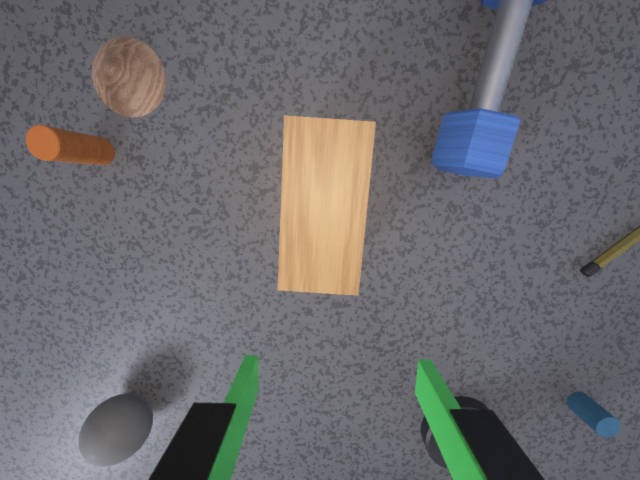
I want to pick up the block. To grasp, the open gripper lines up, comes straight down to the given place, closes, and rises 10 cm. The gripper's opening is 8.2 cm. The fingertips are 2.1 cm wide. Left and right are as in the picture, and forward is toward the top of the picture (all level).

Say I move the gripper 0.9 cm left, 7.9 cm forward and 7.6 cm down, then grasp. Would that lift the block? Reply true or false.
true

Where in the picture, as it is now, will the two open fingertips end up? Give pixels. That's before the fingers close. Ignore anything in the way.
(264, 207) and (376, 210)

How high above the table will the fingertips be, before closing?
8.8 cm

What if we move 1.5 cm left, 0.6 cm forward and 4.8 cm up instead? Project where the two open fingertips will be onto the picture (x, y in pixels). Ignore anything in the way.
(183, 449) and (419, 455)

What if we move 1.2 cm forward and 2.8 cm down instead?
(268, 324) and (403, 327)

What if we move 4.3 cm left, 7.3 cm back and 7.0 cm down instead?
(230, 393) and (329, 396)

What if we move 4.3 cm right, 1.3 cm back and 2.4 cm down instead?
(337, 365) and (471, 368)

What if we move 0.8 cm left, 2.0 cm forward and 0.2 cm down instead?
(241, 335) and (401, 339)

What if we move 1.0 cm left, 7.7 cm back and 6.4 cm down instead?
(268, 404) and (370, 406)

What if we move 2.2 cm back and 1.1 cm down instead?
(264, 393) and (407, 396)
